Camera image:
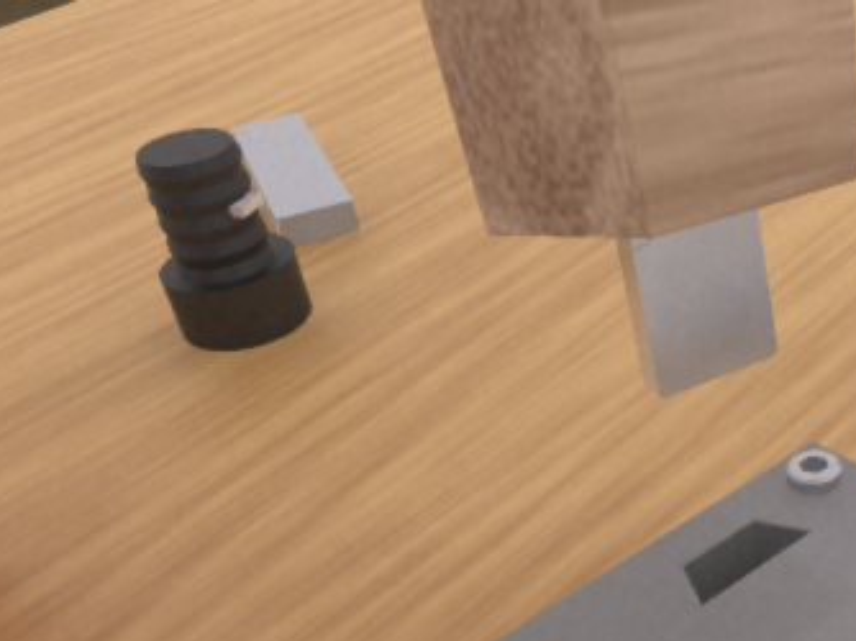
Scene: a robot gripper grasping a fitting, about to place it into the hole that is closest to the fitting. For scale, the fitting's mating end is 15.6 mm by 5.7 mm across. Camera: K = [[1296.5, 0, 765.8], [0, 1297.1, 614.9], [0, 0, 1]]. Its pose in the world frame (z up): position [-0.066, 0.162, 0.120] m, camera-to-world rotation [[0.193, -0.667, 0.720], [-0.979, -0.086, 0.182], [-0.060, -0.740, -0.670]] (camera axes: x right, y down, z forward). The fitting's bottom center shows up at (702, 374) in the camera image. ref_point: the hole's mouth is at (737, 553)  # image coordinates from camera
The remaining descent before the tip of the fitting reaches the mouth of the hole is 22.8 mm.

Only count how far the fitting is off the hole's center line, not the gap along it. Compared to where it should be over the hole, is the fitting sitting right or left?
left

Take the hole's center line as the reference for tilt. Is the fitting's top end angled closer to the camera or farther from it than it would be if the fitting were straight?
It's angled farther from the camera.

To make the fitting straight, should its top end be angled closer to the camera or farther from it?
It should be angled closer to the camera.

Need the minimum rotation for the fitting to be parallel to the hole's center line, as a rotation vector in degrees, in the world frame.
[8, -15, 0]

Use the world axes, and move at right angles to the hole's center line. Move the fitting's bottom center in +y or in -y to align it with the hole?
-y

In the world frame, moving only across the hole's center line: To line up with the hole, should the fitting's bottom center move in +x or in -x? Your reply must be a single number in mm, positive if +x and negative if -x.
-0.1

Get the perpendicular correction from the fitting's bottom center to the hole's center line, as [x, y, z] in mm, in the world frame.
[-0.1, -1.8, 0.0]

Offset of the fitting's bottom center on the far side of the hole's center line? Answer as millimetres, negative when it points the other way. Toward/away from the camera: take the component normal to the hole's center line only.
0.6

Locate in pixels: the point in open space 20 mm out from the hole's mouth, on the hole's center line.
(722, 400)

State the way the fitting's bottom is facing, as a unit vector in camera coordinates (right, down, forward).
[0.15, 0.90, 0.42]

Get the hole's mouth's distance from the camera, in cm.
14.4 cm

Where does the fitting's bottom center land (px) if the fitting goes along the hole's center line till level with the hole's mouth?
(721, 552)

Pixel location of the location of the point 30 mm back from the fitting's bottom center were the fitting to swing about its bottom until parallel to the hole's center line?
(669, 65)

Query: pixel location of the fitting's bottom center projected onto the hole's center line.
(720, 376)
